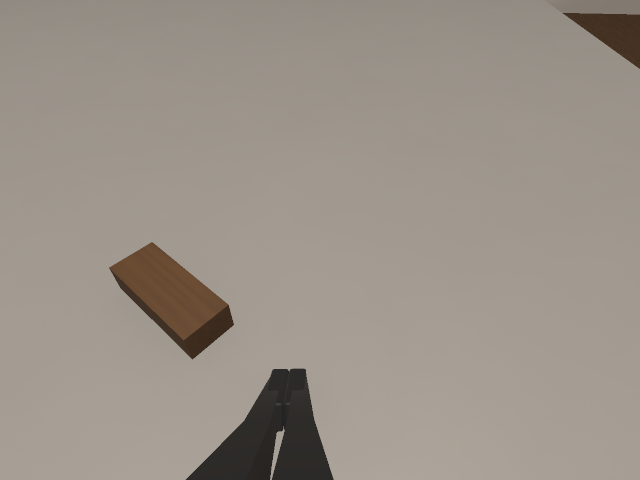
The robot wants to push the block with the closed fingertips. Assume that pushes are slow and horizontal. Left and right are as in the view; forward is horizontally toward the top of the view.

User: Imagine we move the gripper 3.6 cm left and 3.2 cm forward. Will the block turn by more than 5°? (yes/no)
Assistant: yes

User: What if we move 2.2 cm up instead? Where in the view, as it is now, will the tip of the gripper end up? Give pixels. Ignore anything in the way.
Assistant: (285, 349)
